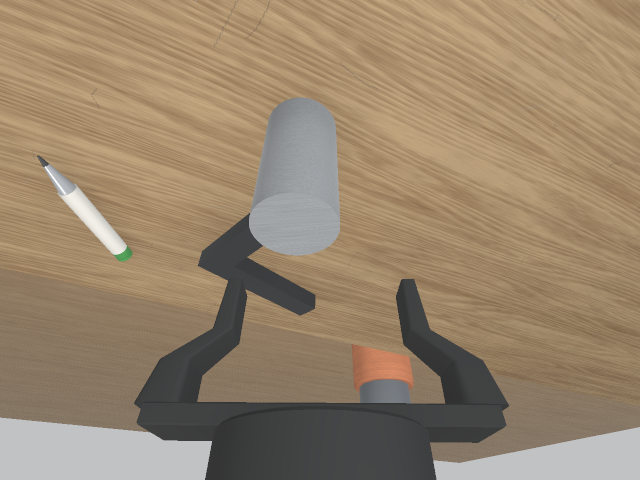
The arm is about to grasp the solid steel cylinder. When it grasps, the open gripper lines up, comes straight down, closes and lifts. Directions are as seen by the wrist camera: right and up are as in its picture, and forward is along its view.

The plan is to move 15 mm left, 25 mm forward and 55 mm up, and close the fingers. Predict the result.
It slips out as the fingers close.

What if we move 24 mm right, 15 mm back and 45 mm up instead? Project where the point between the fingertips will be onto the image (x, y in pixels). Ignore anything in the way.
(390, 163)

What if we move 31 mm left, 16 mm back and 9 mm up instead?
(232, 269)

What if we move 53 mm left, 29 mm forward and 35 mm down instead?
(209, 352)

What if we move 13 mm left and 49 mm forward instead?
(296, 275)

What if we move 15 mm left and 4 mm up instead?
(283, 277)

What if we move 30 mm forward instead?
(321, 279)

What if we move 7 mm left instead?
(304, 288)

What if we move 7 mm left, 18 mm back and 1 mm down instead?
(302, 298)
